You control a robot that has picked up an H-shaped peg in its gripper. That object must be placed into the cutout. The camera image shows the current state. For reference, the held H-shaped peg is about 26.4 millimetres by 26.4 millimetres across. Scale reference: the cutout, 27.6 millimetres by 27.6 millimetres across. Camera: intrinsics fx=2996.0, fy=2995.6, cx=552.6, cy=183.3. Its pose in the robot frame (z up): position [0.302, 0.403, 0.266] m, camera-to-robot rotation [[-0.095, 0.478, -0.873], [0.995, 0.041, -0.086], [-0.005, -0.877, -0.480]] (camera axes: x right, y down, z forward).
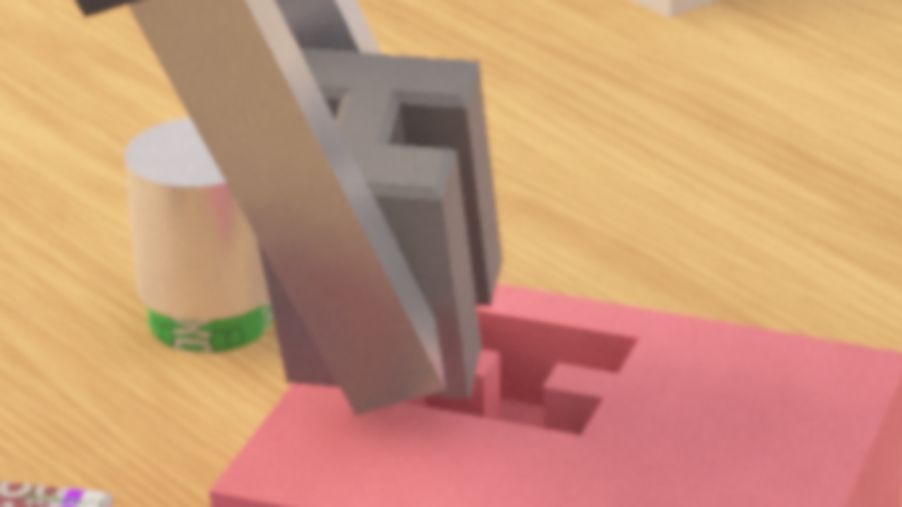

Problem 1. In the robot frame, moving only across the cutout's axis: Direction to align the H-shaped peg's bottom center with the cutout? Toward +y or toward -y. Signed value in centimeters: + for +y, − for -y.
1.72

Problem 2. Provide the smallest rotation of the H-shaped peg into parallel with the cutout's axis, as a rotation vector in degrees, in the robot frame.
[-2, -18, 0]

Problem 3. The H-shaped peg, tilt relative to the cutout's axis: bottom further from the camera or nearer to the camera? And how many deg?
17° further

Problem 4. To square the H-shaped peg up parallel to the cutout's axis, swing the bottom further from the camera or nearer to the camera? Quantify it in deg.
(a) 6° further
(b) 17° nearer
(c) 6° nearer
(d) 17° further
b

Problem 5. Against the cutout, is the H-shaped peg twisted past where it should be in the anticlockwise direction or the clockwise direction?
anticlockwise

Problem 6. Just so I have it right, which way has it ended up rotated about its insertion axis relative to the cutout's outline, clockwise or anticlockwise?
Anticlockwise

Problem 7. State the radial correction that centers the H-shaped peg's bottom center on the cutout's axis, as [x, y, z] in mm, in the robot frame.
[-4.8, 17.2, 0.0]

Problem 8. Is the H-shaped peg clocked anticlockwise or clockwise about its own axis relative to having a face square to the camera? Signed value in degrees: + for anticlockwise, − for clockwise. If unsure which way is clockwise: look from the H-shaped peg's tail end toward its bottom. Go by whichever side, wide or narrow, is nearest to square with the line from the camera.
-19

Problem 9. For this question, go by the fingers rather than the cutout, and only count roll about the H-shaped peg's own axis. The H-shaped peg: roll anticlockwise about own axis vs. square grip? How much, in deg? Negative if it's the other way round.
-18

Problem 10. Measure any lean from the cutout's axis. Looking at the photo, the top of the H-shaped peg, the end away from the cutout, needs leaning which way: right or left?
right

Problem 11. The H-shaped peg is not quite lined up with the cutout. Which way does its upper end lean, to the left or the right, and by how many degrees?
To the left, 4°

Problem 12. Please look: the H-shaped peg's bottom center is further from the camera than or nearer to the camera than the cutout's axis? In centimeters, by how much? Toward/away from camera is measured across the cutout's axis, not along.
0.25 cm nearer
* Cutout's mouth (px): (520, 369)
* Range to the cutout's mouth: 43.7 cm
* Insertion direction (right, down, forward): [0.01, 0.88, 0.48]
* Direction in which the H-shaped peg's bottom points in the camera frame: [0.07, 0.69, 0.72]
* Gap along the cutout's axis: 0.94 cm
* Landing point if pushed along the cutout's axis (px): (399, 381)
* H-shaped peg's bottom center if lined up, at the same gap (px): (520, 314)
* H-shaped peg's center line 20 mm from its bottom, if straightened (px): (392, 204)
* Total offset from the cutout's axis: 1.79 cm
